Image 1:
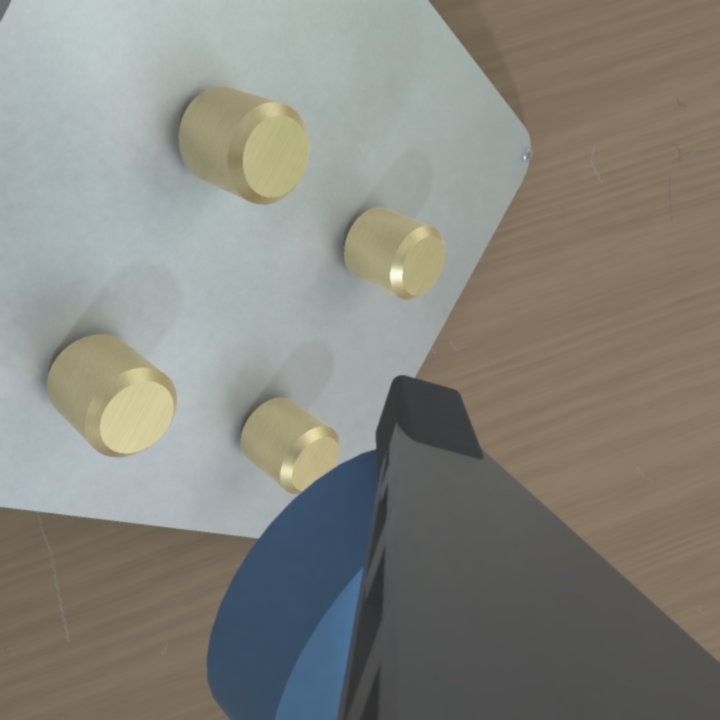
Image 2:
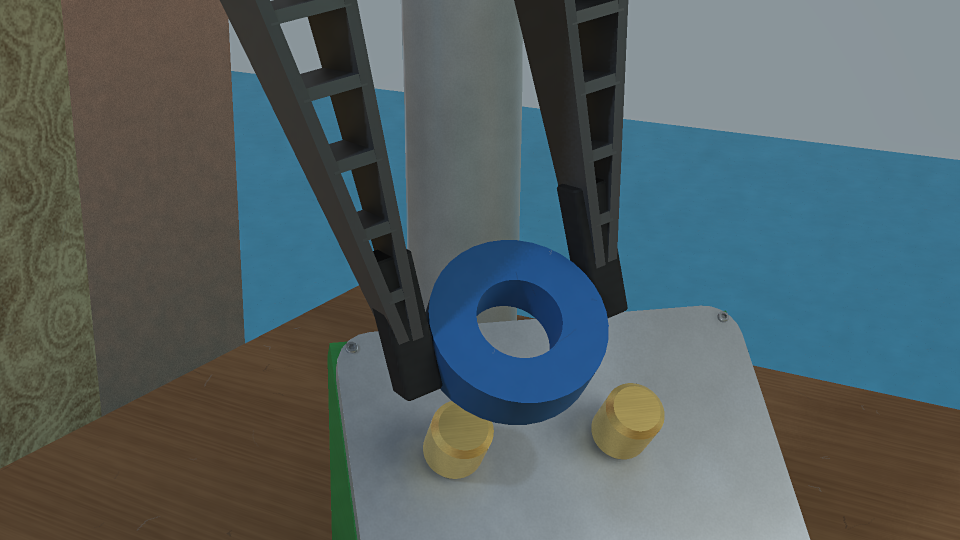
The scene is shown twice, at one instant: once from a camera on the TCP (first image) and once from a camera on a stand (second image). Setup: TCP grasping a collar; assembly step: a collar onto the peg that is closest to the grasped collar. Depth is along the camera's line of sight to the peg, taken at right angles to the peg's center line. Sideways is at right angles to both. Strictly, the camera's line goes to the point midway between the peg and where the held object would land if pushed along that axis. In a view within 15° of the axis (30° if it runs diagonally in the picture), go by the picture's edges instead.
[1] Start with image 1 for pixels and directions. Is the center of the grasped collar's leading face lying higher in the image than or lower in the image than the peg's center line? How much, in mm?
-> Higher, 1.7 mm

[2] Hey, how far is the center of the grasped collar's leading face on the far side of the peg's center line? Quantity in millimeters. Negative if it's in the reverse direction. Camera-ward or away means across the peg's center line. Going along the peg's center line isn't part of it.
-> +0.2

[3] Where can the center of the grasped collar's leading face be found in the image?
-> [340, 584]

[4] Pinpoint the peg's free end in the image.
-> [138, 417]

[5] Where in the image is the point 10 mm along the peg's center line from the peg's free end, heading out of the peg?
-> [164, 441]

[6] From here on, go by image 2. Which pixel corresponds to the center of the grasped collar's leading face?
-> [508, 343]

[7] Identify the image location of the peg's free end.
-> [463, 426]

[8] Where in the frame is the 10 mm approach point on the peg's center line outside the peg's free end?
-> [469, 413]

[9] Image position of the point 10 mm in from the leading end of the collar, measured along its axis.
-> [516, 325]

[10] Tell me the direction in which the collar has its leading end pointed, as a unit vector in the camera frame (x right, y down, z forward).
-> [-0.19, 0.51, 0.84]

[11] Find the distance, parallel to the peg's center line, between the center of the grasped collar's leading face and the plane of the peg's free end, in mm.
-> 57.5 mm

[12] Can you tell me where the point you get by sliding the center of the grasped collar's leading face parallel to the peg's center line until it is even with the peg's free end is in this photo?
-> [469, 428]

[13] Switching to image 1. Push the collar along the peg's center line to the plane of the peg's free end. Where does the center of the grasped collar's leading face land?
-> [145, 411]

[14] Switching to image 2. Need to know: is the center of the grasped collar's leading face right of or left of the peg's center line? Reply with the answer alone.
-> Right
